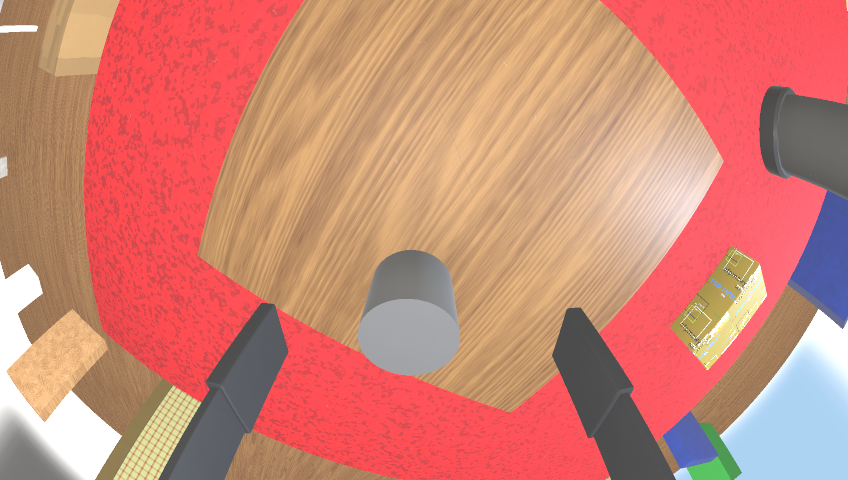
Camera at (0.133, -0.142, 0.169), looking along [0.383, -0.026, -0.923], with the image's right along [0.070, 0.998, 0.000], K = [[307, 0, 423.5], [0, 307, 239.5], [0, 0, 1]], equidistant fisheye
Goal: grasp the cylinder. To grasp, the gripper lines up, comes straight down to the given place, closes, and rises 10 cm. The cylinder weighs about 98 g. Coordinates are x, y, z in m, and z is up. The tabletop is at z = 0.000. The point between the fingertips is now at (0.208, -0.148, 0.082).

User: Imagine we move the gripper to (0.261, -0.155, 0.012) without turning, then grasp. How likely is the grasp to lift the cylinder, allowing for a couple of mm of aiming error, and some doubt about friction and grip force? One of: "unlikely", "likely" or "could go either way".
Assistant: could go either way

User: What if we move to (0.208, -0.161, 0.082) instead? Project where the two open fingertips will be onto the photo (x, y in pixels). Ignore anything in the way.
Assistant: (257, 328) and (530, 337)

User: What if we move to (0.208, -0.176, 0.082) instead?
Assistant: (229, 326) and (491, 341)
